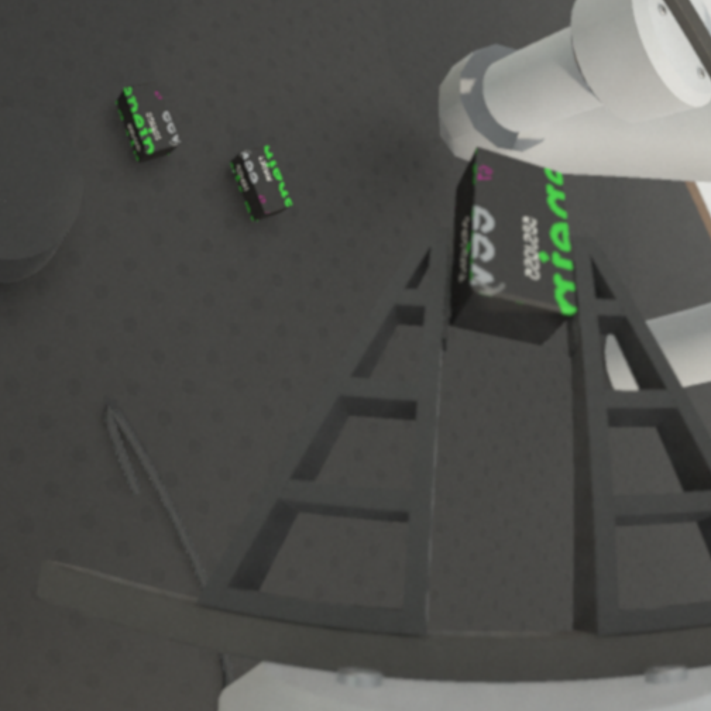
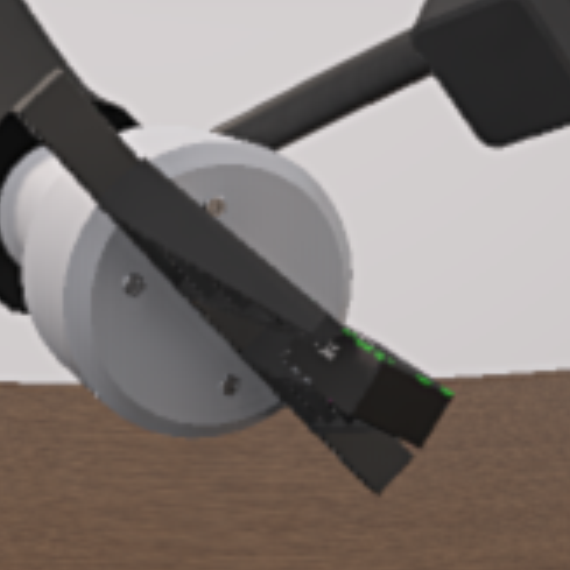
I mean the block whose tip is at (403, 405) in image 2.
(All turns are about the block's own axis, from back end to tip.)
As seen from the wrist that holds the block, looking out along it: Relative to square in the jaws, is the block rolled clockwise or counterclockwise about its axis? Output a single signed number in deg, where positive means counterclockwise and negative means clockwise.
-17
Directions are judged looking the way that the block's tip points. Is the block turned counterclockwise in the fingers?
no
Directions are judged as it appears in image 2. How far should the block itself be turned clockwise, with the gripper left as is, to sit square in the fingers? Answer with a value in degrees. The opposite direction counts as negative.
17
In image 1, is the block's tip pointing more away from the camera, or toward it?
away
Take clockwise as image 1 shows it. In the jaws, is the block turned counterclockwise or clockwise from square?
clockwise
